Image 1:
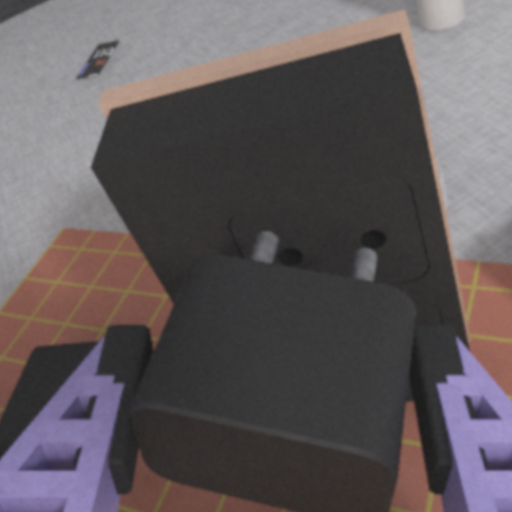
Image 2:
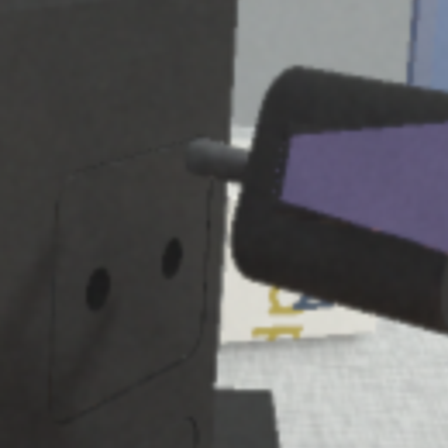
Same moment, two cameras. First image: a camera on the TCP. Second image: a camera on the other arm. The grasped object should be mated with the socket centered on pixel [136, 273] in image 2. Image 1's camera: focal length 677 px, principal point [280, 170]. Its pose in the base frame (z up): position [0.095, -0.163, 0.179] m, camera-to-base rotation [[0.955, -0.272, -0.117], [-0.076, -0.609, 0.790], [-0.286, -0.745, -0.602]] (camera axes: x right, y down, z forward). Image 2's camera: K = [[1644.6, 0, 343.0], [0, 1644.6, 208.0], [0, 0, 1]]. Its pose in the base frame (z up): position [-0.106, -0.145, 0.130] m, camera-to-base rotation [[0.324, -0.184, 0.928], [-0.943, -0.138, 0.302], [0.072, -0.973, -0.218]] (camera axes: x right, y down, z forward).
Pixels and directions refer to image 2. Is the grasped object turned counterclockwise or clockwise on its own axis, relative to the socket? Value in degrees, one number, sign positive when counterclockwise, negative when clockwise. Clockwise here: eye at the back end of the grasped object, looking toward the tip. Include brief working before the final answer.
Across its tip, its midline runs from [237, 185] to [245, 153]
Matched to the socket, that would run from [240, 185] to [242, 153]
So it's rolled about 17° clockwise
Answer: -17
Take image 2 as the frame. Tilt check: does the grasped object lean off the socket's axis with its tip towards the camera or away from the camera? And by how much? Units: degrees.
away, 14°
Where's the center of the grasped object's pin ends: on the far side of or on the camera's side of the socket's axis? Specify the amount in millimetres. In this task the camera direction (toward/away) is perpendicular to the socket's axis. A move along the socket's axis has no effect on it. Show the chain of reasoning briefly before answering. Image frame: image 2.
Image 2: tip at [241, 169], socket at [136, 273]
Image 1: tip at [316, 245], socket at [331, 248]
Let g be the gap along the axis, d the offset away from image 2's camera, and s the offset downward in image 2
s ≈ -15.5 mm
In image 2 it looks 10.4 mm out along the axis: 0.88 g + 0.48 d + 0.02 s = 10.4
In image 1 it looks -2.8 mm across the axis (right is positive): 1.0 d - 0.08 s = -2.8
Solving: g = 14.4 mm, d = -4.0 mm
Answer: camera's side, 4.0 mm
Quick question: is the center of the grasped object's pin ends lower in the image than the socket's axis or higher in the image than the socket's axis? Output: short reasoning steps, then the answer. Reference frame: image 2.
Tip at [241, 169], socket at [136, 273]
Gap along the axis ≈ 14.3 mm
Pushed straight in, it lands at [142, 153]
Its miss has a component of 118.9 px up in the image
Scale that way ≈ 7.69 px/mm
Offset = 118.9 / 7.69 = 15.5 mm
Answer: higher
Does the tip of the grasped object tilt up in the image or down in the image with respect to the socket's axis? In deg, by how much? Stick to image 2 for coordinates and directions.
up, 4°
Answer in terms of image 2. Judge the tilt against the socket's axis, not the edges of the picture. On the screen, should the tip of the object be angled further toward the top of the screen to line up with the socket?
No
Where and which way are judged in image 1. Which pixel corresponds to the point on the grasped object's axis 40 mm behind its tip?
[265, 444]
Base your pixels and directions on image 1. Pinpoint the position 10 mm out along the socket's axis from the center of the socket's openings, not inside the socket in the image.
[334, 282]
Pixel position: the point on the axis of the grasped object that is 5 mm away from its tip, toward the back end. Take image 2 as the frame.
[272, 176]
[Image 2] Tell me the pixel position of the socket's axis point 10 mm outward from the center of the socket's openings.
[204, 286]
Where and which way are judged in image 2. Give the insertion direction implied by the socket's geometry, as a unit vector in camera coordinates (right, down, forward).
[-0.92, -0.15, 0.37]
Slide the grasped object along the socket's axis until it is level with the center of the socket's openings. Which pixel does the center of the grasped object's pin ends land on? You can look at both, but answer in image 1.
[313, 196]
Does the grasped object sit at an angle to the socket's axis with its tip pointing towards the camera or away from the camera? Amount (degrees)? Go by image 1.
towards, 3°
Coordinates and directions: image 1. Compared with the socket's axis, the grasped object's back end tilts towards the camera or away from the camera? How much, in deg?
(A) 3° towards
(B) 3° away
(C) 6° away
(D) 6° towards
B
